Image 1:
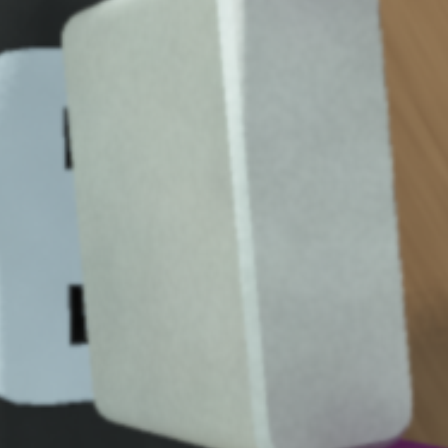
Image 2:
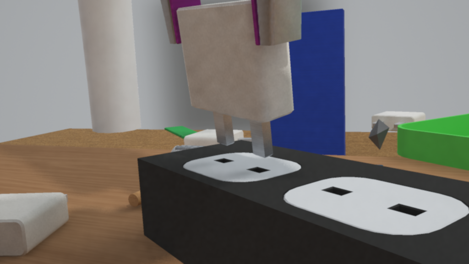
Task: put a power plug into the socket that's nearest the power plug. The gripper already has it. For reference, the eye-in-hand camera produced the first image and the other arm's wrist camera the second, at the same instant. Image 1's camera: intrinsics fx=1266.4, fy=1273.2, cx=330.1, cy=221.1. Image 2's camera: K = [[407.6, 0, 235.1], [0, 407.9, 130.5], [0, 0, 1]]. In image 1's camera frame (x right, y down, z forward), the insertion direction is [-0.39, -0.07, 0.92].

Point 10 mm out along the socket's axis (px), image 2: (238, 139)
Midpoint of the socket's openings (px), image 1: (88, 226)
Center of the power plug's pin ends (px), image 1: (91, 218)
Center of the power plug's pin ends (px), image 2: (243, 148)
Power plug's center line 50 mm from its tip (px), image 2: (227, 13)
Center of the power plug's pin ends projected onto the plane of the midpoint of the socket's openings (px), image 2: (244, 165)
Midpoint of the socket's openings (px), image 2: (240, 164)
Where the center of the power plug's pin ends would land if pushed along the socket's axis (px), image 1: (80, 215)

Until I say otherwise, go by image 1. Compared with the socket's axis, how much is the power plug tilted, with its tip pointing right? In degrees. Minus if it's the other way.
-9

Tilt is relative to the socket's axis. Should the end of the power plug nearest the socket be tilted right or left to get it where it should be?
right

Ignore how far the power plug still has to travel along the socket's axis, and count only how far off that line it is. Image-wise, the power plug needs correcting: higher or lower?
Lower
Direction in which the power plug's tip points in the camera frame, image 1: [-0.53, 0.03, 0.85]
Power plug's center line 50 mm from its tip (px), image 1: (302, 200)

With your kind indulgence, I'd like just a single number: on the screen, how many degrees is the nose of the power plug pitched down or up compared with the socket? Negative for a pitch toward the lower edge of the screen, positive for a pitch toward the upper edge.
-5°

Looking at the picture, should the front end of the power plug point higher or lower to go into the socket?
higher
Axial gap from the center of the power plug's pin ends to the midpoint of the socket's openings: 0.63 cm

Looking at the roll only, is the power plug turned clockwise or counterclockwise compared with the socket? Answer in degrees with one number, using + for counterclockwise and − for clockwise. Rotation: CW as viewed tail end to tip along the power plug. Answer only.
2

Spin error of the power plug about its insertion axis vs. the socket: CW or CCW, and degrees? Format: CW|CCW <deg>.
CCW 2
